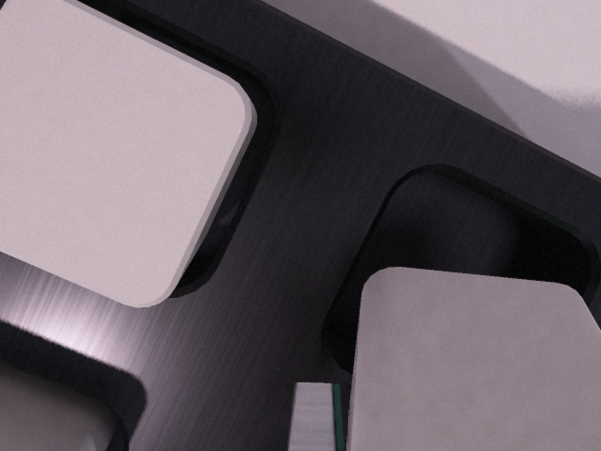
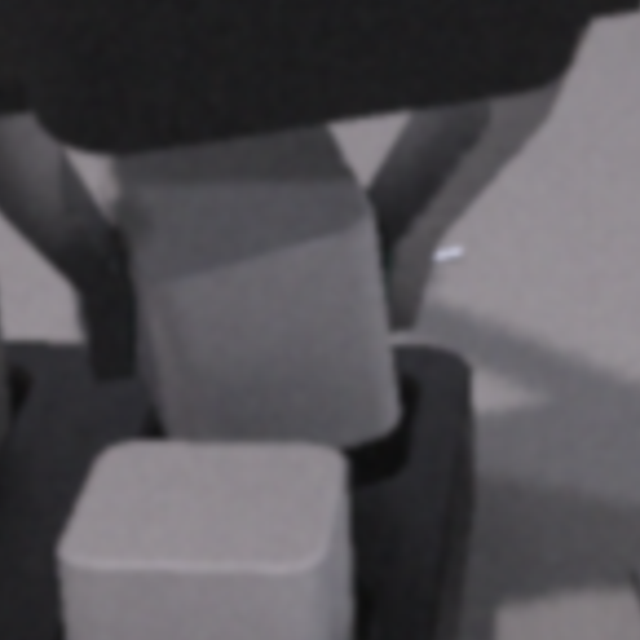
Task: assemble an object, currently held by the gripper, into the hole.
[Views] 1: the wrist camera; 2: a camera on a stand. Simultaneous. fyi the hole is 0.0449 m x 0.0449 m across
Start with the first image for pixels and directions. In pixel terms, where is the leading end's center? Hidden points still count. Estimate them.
[458, 360]
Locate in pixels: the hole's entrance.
[461, 306]
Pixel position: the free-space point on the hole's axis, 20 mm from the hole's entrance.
[501, 342]
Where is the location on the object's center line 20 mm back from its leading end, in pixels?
[473, 444]
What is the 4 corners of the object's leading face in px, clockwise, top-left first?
[369, 265], [584, 287], [536, 444], [352, 422]
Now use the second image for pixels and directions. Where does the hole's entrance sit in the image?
[278, 423]
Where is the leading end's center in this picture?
[267, 390]
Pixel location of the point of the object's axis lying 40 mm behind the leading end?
[234, 210]
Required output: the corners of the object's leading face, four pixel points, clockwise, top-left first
[140, 353], [336, 295], [402, 429], [193, 493]
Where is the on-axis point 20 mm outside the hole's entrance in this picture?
[272, 317]
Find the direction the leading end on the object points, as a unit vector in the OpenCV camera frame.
[0.16, 0.72, 0.68]
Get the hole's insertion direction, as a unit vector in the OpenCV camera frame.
[0.07, 0.91, 0.42]
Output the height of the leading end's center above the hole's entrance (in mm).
10.1 mm
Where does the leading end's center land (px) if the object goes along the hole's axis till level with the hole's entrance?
[270, 444]
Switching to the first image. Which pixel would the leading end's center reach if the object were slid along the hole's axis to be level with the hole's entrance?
[442, 341]
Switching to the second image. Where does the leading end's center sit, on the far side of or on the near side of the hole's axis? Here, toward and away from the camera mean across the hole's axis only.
Near side
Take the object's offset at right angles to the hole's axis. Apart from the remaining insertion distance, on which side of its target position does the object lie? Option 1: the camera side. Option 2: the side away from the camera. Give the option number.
1
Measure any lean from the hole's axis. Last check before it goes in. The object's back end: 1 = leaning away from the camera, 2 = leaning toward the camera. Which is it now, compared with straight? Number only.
2
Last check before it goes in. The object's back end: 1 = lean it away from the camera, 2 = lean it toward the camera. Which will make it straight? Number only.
1
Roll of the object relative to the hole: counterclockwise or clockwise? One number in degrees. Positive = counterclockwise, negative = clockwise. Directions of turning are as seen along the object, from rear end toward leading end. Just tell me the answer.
23
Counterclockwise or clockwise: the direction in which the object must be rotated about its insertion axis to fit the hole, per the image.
clockwise
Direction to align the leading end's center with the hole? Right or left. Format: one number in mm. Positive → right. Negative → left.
1.5
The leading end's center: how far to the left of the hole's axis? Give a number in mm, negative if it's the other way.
1.5
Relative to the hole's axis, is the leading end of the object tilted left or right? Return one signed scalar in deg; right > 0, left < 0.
5
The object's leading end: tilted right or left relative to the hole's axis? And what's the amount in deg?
Right, 5 deg
